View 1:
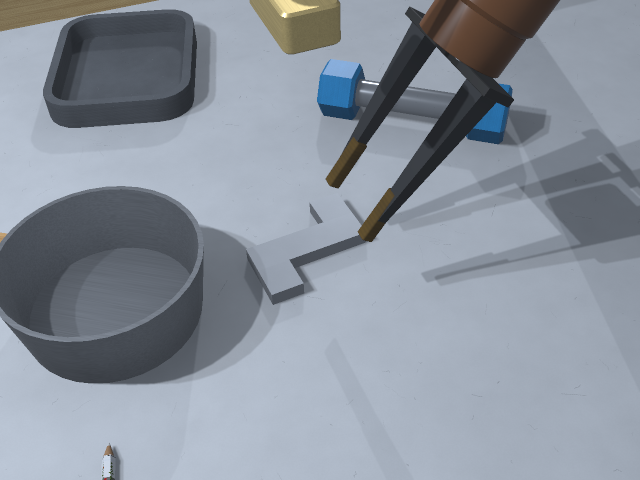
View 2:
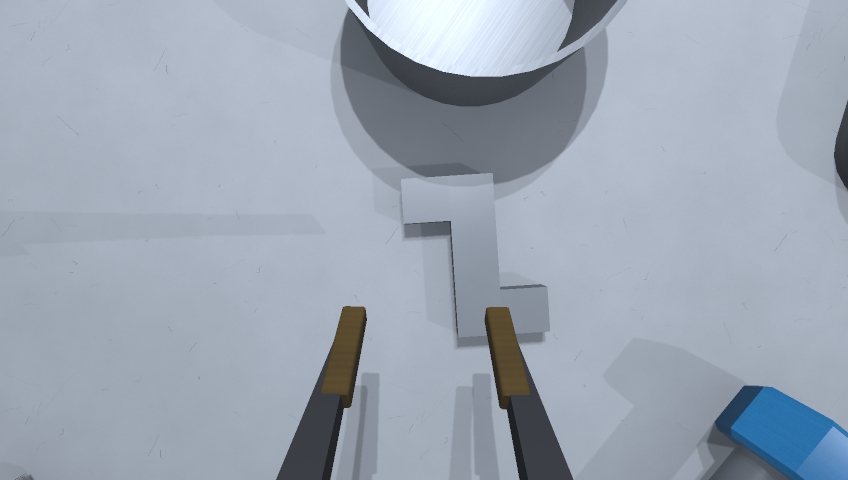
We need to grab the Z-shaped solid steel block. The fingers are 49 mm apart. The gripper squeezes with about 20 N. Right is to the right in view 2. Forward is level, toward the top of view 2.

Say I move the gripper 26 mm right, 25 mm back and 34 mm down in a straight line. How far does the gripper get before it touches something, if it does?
All the way
